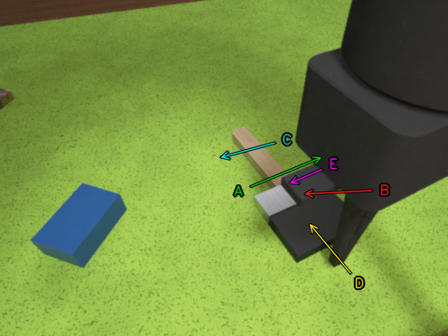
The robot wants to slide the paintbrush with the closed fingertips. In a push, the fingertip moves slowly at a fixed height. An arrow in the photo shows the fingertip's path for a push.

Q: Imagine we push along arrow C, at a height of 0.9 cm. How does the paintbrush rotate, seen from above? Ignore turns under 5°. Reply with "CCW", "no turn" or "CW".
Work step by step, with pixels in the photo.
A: The push goes from (275, 142) to (221, 157).
In the photo, it goes mostly left.
The center of mass is at (289, 194).
The push's line passes above the center of mass.
Pushing left, above the center of mass, turns it counterclockwise.
Answer: CCW
